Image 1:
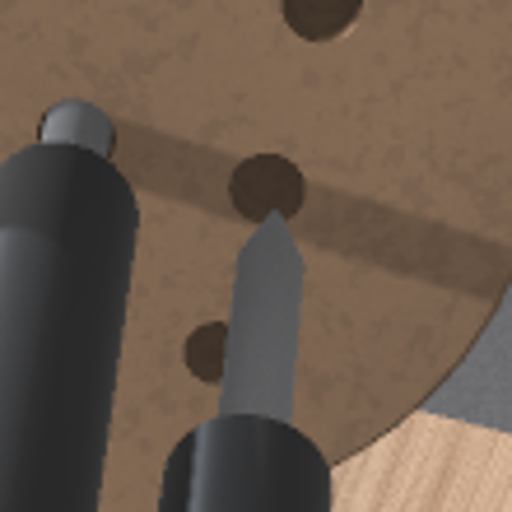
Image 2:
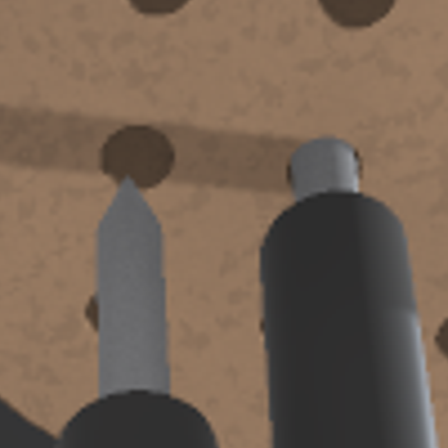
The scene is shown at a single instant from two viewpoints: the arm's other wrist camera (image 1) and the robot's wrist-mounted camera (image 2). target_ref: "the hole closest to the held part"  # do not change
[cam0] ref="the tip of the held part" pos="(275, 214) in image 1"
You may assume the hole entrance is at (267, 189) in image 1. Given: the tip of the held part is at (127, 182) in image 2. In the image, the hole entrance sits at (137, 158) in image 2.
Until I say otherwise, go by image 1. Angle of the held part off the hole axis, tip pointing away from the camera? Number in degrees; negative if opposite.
-1
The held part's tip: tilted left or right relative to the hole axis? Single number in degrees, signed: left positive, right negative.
-1
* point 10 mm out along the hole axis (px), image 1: (263, 251)
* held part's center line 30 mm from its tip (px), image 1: (253, 426)
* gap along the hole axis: 3.7 mm
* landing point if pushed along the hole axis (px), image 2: (127, 158)
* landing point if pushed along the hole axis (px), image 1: (276, 191)
